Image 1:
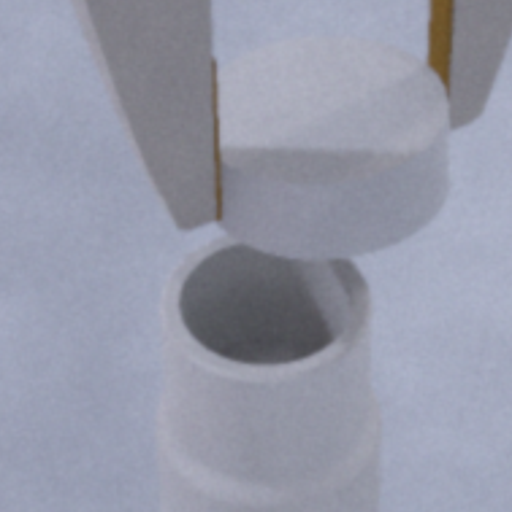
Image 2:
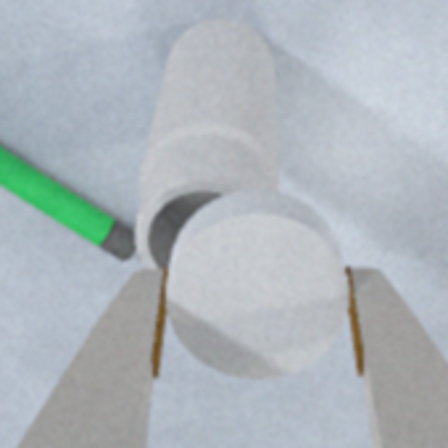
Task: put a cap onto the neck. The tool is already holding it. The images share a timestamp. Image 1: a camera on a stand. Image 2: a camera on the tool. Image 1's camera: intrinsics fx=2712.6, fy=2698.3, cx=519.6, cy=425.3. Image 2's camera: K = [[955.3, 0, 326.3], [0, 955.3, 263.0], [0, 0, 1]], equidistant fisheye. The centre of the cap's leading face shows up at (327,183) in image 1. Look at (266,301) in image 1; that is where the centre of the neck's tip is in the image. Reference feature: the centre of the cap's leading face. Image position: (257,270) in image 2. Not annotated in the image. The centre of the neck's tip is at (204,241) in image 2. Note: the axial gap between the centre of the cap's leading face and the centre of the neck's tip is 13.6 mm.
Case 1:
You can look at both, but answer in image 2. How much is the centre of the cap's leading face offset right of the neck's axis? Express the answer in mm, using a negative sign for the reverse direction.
9.6
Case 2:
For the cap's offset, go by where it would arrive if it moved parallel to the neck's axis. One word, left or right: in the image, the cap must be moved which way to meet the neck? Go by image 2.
left
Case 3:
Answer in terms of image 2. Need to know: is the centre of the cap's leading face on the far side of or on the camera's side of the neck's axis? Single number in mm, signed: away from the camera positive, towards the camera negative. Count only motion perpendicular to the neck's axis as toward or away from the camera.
-2.7
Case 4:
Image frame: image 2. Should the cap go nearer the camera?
No
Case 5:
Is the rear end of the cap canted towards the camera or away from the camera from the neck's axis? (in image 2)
towards
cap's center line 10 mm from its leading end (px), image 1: (322,116)
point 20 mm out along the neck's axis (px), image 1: (263,183)
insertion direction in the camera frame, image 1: [-0.06, 0.65, 0.76]
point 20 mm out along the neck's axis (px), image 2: (199,302)
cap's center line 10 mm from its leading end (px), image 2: (257,296)
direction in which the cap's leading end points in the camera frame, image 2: [-0.07, -0.41, 0.91]
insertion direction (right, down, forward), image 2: [-0.07, -0.53, 0.85]
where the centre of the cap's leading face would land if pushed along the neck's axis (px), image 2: (256,231)
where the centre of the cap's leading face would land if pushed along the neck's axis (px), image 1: (327,262)
